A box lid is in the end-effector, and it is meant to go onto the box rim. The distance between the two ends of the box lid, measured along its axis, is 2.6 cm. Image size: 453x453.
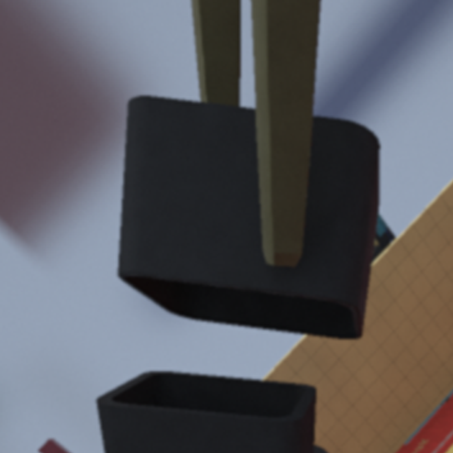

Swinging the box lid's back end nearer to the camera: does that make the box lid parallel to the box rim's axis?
yes
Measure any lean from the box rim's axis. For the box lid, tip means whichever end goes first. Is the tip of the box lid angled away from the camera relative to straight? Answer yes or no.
no
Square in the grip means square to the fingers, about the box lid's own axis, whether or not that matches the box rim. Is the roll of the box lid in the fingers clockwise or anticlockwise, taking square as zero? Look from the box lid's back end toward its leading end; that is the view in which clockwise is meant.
clockwise
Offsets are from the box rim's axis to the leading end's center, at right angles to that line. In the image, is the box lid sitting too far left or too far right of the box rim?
Right
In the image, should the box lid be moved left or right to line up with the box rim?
Left
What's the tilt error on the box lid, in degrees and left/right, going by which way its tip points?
7° left
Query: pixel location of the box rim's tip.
(215, 393)
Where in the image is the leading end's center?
(252, 311)
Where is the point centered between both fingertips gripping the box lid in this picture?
(249, 255)
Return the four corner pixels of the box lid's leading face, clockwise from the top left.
(103, 269), (357, 302), (363, 342), (175, 318)
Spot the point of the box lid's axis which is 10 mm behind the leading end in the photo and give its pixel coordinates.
(257, 256)
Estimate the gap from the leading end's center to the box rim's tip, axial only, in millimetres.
16
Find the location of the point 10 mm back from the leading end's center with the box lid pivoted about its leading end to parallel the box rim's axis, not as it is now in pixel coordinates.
(251, 252)
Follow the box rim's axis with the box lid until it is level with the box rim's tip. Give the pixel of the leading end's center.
(253, 393)
